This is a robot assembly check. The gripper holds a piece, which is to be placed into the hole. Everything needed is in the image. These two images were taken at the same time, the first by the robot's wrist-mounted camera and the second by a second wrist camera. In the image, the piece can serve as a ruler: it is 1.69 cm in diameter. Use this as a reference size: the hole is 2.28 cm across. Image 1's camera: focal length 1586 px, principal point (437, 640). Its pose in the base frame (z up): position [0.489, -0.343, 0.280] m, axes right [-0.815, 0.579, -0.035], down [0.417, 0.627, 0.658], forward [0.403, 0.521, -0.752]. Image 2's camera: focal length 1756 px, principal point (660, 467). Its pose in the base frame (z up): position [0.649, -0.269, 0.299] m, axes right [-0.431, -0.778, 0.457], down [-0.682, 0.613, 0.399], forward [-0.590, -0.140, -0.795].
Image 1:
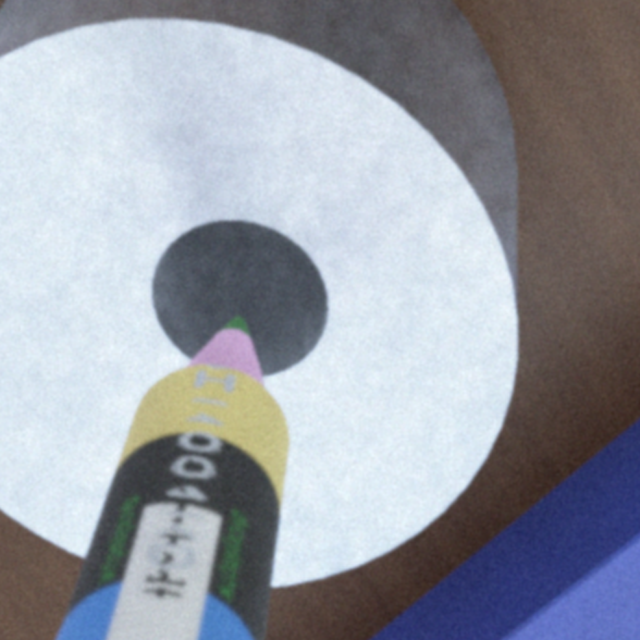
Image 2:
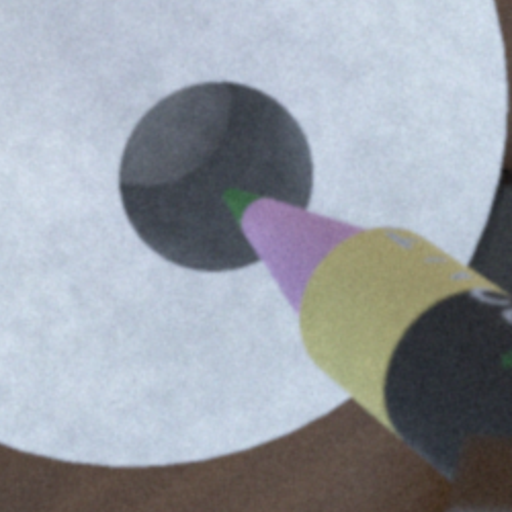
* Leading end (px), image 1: (238, 323)
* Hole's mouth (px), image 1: (240, 301)
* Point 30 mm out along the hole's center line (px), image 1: (206, 432)
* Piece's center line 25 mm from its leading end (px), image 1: (219, 402)
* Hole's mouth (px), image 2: (218, 178)
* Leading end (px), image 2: (230, 195)
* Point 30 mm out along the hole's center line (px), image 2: (293, 256)
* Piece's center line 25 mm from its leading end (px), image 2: (331, 272)
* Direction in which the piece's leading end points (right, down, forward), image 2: [-0.59, -0.43, 0.68]
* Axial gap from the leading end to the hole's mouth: 5 mm
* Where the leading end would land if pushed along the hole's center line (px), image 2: (218, 182)
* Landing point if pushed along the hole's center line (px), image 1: (243, 302)
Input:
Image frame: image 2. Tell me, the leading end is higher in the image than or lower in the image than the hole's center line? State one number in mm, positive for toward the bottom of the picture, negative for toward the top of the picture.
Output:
0
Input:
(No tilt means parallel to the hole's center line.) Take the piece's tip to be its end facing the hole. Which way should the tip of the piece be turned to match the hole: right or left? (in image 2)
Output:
Right
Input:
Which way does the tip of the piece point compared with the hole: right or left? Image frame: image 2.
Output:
Left
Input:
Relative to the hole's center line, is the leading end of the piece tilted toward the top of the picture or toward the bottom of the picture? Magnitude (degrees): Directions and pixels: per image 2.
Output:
4.4 degrees up
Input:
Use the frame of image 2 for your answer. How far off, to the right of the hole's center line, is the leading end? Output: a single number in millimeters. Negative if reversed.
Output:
0
